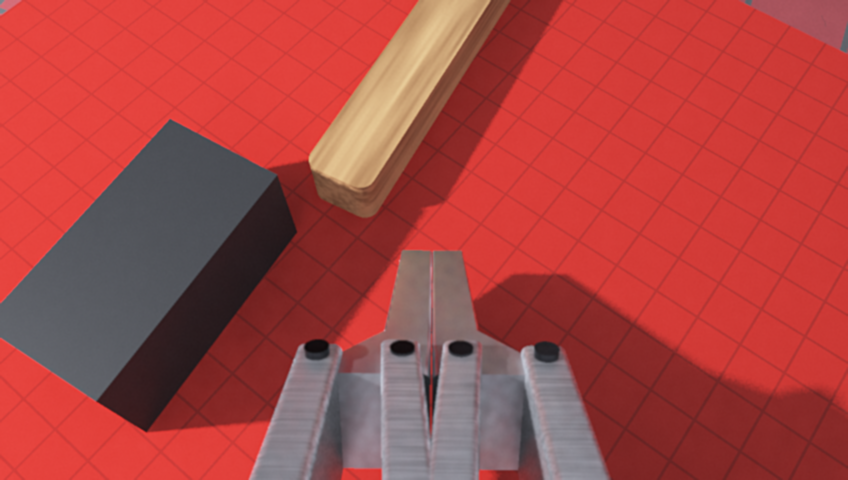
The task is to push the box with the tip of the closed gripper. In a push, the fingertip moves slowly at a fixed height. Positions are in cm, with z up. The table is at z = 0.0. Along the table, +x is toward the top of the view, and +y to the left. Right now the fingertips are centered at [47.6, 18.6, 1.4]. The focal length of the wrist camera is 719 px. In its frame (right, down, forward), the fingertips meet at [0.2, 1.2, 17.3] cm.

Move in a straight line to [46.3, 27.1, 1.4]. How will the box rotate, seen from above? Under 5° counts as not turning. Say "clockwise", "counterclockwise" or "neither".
clockwise

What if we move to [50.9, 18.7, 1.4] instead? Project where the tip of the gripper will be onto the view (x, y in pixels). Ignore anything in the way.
[426, 173]

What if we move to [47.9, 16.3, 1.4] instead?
[530, 278]
